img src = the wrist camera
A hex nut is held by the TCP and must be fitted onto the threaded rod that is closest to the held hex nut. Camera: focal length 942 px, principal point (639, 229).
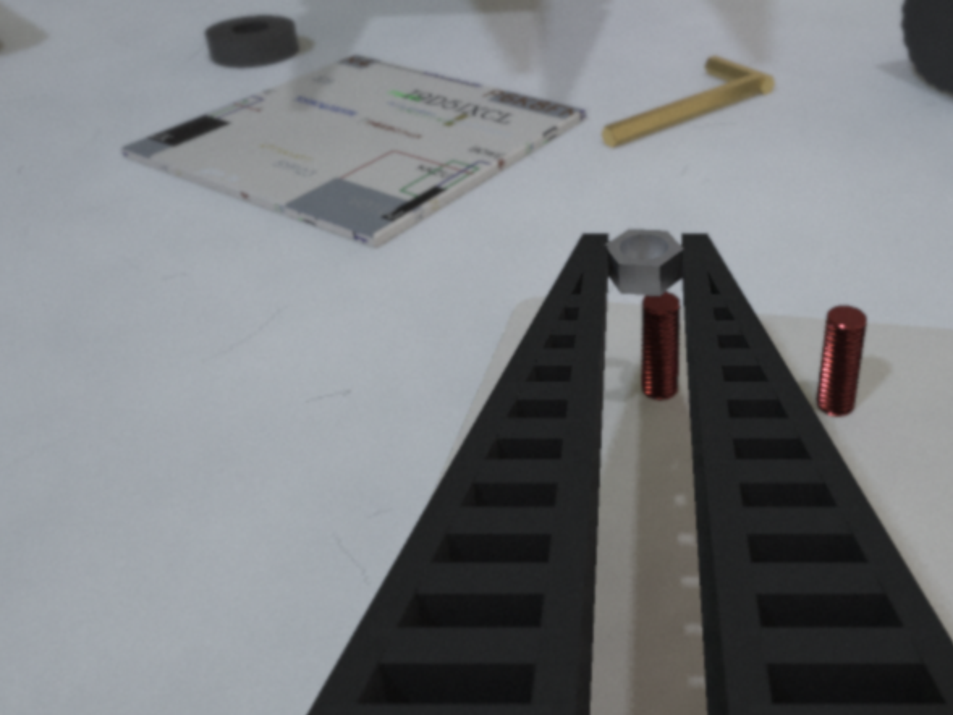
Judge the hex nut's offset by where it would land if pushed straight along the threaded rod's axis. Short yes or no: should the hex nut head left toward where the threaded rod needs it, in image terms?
No
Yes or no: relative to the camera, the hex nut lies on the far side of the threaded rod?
No
